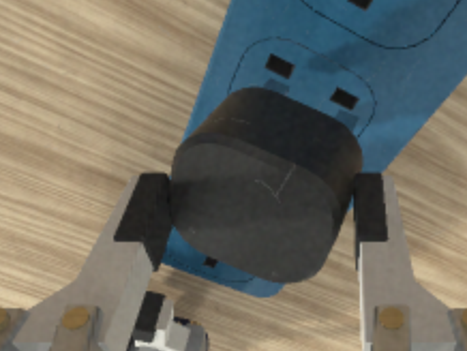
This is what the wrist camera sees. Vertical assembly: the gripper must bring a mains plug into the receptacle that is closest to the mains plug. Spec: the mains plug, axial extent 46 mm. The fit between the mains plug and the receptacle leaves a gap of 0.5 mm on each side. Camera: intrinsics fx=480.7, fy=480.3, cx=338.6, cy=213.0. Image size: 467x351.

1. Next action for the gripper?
Tilt the mains plug's tail end 9° right and 8° farther from the camera, pivoting on its tip. Turn it 10° clockwise, as seen from its tail end. Shift the mains plug 3.1 mm left. Then push it straight in.
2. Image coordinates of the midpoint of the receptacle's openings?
(300, 105)
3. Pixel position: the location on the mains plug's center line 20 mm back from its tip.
(283, 162)
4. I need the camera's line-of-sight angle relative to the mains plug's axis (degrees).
33
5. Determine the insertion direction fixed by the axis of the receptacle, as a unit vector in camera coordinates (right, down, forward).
[0.12, -0.75, 0.65]
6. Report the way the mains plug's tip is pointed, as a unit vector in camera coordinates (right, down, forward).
[0.23, -0.60, 0.76]
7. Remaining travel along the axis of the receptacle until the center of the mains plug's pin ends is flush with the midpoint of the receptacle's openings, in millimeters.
10.3 mm
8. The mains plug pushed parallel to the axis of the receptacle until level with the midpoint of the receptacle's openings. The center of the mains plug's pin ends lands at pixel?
(309, 108)
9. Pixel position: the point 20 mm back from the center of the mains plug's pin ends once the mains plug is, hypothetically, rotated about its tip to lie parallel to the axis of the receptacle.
(292, 173)
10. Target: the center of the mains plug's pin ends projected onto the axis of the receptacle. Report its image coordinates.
(294, 125)
